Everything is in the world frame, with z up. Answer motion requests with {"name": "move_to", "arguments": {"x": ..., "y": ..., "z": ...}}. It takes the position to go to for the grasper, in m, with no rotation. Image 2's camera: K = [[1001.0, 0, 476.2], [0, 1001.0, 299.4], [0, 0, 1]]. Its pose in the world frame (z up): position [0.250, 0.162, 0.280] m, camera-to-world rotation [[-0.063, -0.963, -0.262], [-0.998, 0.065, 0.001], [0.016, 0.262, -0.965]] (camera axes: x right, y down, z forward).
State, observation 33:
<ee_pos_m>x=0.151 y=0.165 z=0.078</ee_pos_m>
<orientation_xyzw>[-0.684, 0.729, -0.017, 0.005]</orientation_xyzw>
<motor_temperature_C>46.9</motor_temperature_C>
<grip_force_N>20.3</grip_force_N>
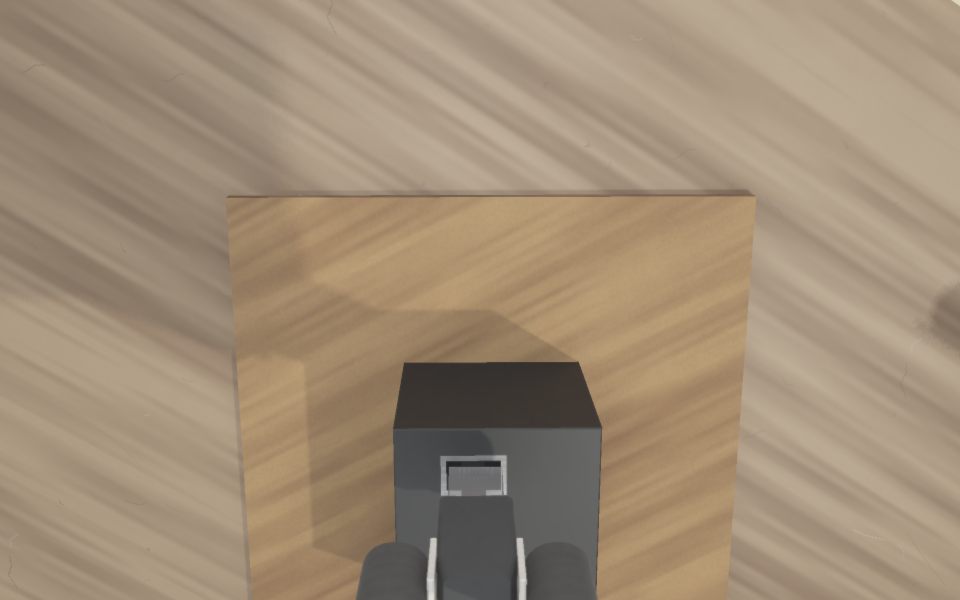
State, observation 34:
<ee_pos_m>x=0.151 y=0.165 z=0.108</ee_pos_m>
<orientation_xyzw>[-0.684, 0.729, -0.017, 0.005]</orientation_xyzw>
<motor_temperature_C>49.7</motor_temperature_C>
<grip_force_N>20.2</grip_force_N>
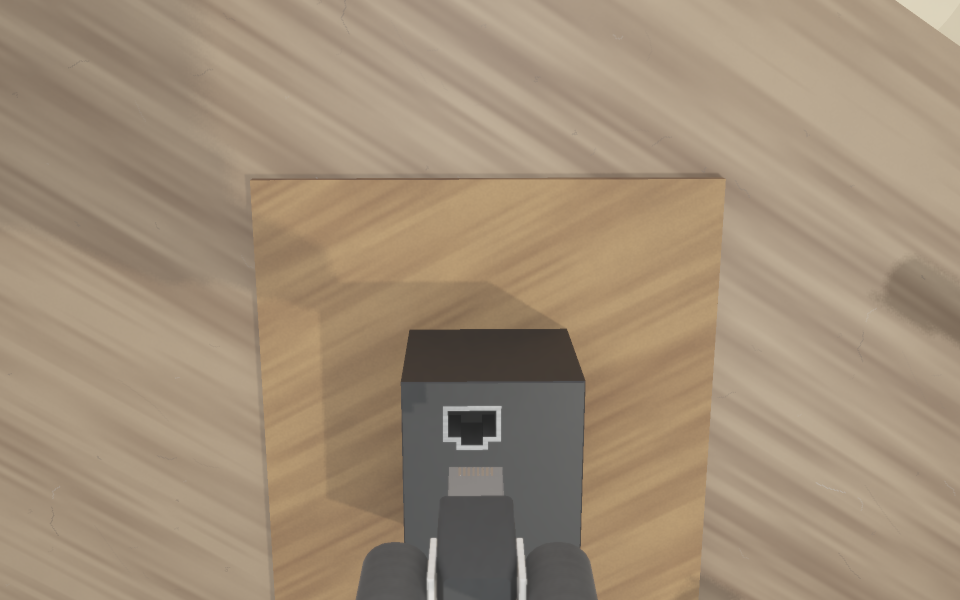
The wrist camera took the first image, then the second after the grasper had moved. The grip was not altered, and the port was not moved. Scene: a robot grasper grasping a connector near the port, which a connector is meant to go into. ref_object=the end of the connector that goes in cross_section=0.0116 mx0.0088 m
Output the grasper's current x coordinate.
0.151 m
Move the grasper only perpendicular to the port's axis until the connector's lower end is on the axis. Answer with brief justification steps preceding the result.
Now at x=0.151 y=0.165 z=0.108
Move by x=0.001 y=0.000 z=0.000
x: 0.151 + 0.001 = 0.152
y: 0.165 + 0.000 = 0.165
z: 0.108 + 0.000 = 0.108
So: {"name": "move_to", "arguments": {"x": 0.152, "y": 0.165, "z": 0.108}}
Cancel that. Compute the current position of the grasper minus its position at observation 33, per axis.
x=0.000 y=0.000 z=0.030
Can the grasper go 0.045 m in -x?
{"name": "move_to", "arguments": {"x": 0.106, "y": 0.165, "z": 0.108}}
